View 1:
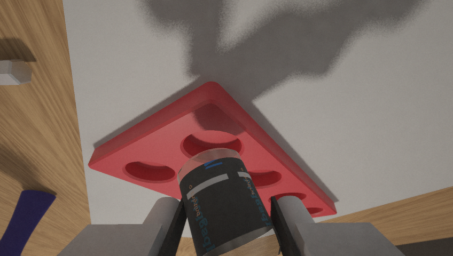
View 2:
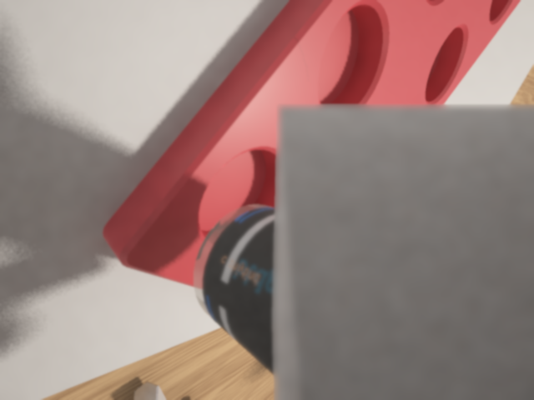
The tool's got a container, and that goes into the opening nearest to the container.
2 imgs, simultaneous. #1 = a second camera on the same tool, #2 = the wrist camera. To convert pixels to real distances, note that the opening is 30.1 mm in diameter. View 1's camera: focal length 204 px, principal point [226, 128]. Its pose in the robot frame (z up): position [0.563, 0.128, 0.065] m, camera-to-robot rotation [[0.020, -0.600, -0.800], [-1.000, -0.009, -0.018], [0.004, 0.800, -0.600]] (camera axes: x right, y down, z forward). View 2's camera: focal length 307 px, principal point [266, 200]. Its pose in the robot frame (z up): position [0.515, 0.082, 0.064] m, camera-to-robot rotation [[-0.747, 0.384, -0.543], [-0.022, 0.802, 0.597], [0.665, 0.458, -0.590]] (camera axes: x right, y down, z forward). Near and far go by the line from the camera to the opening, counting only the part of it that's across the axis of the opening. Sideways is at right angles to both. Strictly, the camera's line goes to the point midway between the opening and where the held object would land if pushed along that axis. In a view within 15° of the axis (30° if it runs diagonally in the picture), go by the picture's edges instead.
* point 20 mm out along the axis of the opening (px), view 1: [210, 187]
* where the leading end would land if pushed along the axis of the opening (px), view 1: [210, 133]
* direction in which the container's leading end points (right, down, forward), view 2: [-0.62, -0.15, 0.77]
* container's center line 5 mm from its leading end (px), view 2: [258, 269]
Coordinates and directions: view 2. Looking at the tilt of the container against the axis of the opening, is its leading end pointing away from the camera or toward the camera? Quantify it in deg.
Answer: away, 18°
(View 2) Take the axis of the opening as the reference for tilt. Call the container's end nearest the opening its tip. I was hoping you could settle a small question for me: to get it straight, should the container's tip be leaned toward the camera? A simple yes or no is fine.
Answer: Yes
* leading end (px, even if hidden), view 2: [244, 261]
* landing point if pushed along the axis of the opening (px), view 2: [206, 226]
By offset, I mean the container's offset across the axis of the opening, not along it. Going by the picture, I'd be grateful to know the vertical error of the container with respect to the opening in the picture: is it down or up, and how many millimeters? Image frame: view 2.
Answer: Down, 11.8 mm
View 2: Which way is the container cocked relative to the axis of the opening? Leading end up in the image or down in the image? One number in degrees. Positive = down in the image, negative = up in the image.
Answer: 11
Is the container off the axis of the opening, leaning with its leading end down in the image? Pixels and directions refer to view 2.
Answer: yes
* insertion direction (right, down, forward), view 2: [-0.66, -0.46, 0.59]
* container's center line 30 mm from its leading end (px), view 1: [236, 242]
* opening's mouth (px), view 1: [212, 149]
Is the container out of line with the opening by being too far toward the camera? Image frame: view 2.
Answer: Yes
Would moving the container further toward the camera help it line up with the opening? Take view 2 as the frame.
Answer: No
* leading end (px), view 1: [208, 164]
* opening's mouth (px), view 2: [249, 202]
